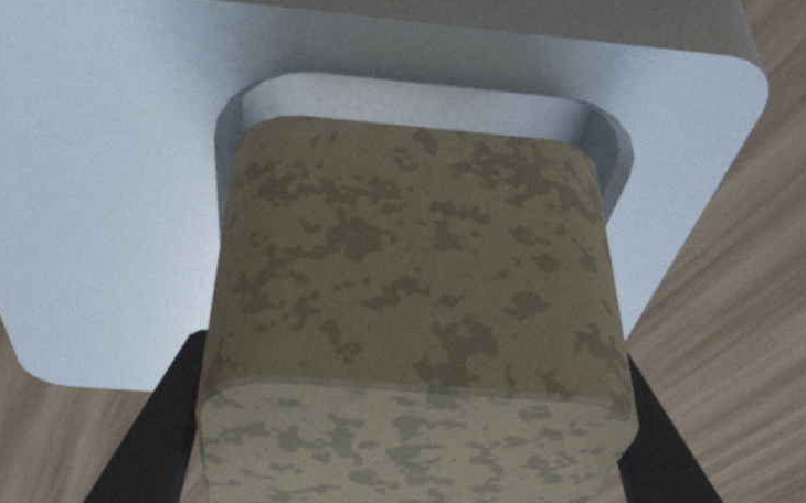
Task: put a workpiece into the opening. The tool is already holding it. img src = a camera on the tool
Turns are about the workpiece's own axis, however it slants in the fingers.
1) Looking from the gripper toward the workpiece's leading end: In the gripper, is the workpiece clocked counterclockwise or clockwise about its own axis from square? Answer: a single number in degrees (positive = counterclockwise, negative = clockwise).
-7

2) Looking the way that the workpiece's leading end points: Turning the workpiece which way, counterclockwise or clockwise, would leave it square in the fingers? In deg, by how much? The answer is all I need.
7° counterclockwise

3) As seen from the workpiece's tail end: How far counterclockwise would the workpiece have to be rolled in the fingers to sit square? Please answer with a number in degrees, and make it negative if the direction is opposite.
7

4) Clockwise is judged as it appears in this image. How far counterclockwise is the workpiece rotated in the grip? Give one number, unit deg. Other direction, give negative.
-7
